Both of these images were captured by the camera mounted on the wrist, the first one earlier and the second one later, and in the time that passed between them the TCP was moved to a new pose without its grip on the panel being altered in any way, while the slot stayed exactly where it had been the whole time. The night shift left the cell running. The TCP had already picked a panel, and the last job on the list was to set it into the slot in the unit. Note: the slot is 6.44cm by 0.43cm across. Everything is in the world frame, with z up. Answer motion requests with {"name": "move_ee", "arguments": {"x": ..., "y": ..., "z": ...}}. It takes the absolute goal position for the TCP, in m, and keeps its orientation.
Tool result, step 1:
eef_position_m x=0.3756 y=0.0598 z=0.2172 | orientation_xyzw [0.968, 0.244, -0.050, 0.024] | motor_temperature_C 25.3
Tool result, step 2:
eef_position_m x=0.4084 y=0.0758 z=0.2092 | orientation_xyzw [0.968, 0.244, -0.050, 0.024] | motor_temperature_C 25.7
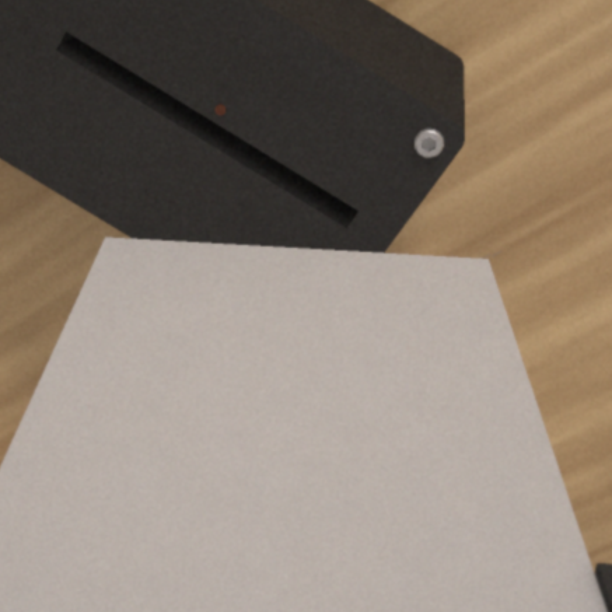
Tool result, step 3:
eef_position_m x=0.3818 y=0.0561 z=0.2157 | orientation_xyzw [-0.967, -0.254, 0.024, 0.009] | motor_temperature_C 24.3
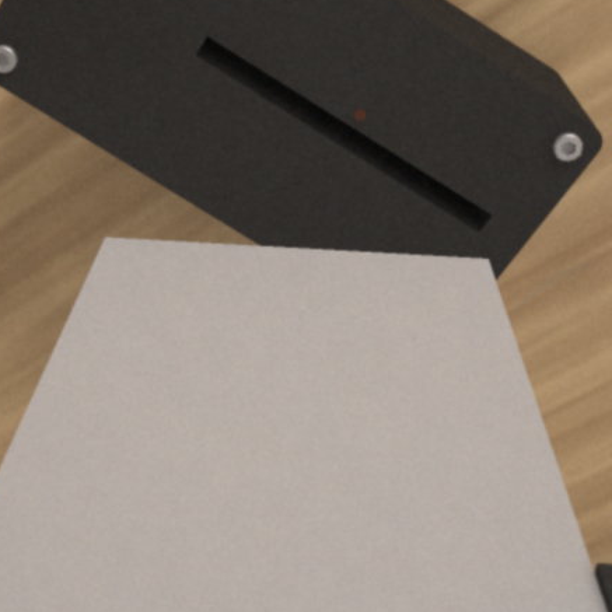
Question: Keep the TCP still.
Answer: {"name": "move_ee", "arguments": {"x": 0.3818, "y": 0.0561, "z": 0.2157}}
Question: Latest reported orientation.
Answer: [-0.967, -0.254, 0.024, 0.009]
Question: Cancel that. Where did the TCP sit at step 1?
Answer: x=0.3756 y=0.0598 z=0.2172
